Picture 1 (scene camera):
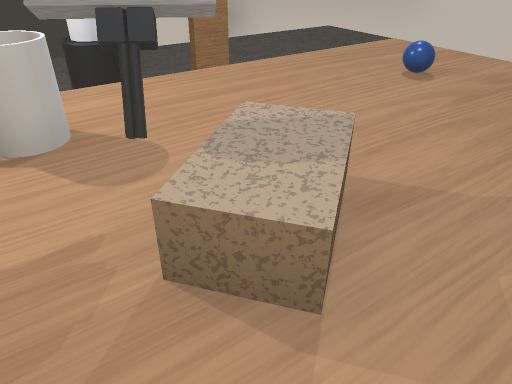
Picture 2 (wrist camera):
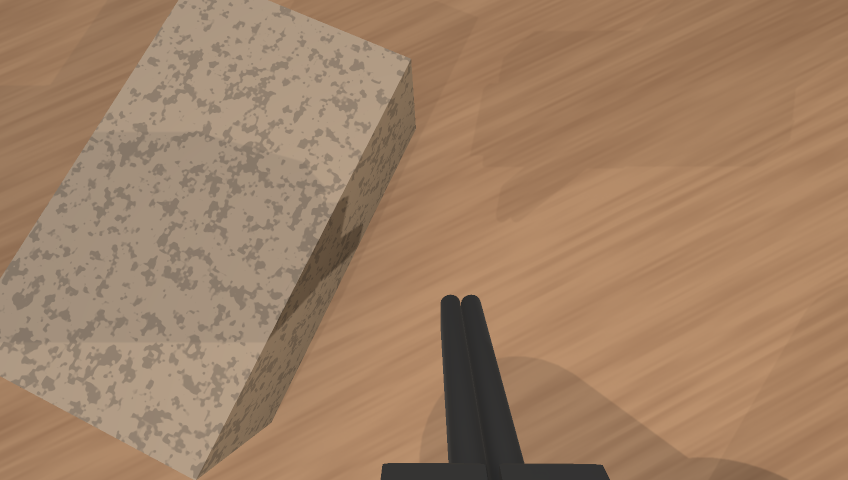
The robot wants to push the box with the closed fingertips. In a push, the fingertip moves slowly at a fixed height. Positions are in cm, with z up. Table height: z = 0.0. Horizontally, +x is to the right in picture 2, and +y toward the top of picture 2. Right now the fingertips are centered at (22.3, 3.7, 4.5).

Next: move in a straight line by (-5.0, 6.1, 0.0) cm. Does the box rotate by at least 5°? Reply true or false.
true

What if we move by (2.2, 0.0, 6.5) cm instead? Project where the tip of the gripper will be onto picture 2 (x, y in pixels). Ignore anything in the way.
(659, 325)

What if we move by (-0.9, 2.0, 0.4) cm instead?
(432, 247)
